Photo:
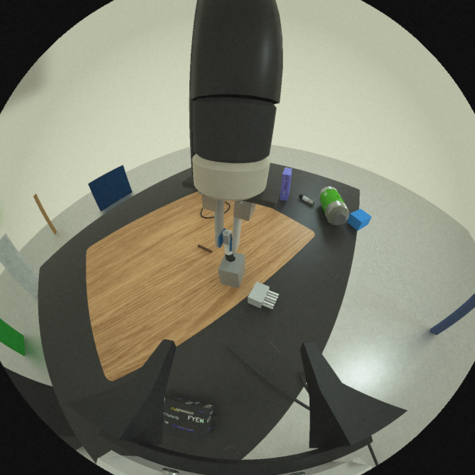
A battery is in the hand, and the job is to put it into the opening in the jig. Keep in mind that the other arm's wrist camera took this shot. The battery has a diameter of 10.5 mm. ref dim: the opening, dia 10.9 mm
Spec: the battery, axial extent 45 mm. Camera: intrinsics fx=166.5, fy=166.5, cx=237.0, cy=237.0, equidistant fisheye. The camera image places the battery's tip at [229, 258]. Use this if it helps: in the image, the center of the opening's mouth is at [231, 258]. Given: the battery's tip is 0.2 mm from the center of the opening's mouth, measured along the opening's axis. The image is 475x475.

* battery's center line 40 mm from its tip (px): [227, 234]
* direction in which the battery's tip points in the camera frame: [0.04, 0.74, 0.67]
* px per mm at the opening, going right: 0.8
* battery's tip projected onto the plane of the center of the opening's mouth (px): [229, 258]
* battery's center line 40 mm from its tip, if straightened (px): [227, 235]
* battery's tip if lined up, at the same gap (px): [231, 258]

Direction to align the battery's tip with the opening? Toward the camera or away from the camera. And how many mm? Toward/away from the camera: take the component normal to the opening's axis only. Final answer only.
toward, 1.0 mm

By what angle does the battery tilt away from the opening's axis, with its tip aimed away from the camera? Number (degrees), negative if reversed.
0

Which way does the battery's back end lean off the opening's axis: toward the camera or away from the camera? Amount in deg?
0 degrees
